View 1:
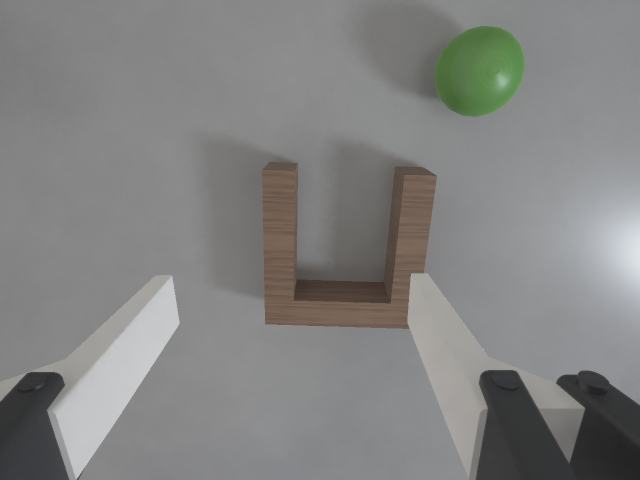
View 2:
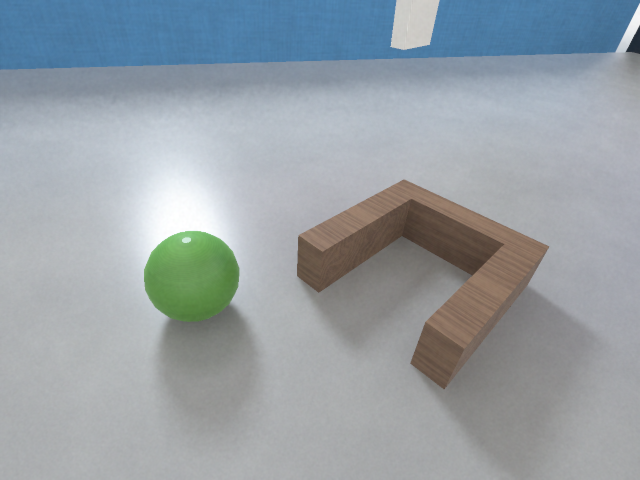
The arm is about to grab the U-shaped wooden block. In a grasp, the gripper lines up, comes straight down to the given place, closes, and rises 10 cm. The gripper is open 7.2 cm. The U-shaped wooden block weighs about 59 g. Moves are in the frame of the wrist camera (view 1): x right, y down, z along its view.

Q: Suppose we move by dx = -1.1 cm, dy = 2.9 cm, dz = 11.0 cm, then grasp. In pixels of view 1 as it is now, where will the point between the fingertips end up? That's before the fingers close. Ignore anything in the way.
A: (287, 319)

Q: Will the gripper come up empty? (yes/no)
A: yes
